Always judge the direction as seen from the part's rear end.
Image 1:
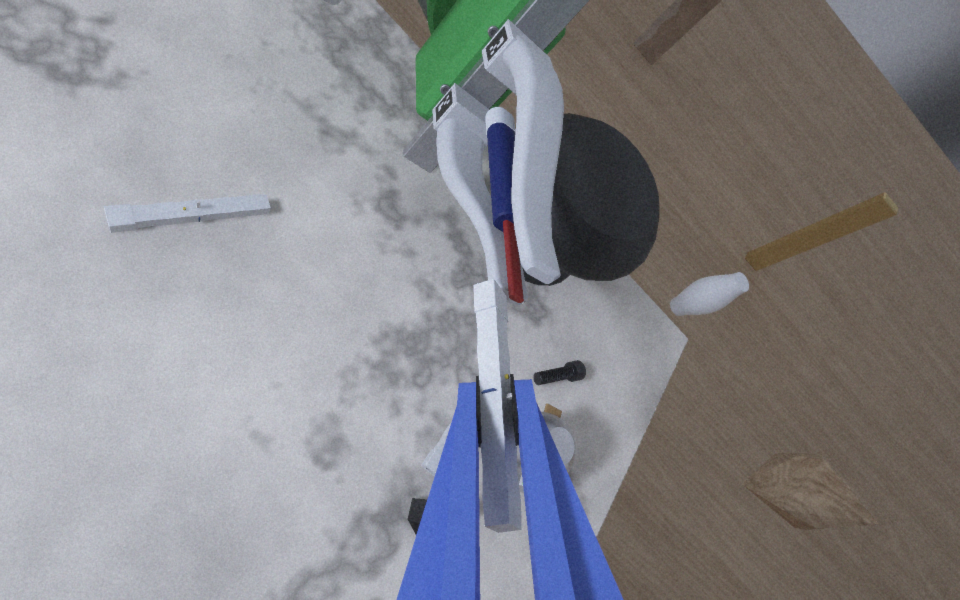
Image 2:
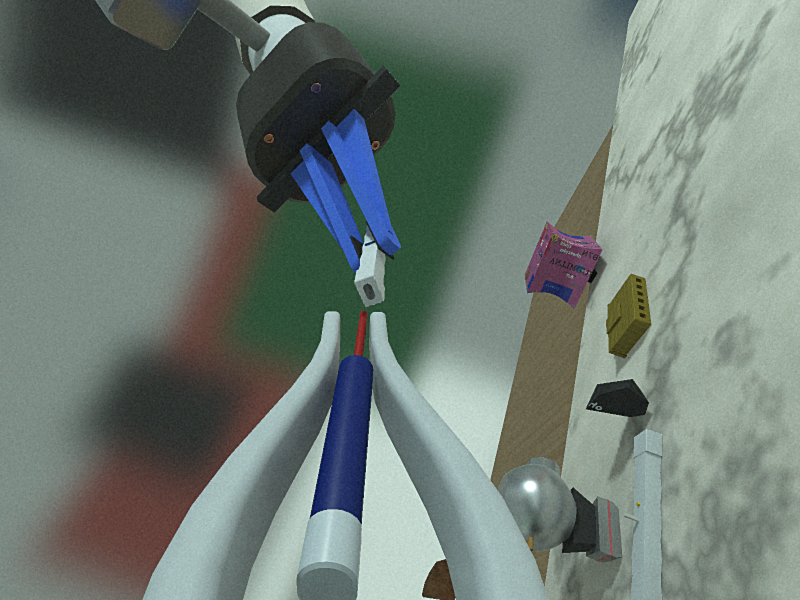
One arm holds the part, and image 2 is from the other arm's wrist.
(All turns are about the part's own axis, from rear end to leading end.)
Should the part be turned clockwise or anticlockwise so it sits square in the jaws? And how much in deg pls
Clockwise, 21.9°
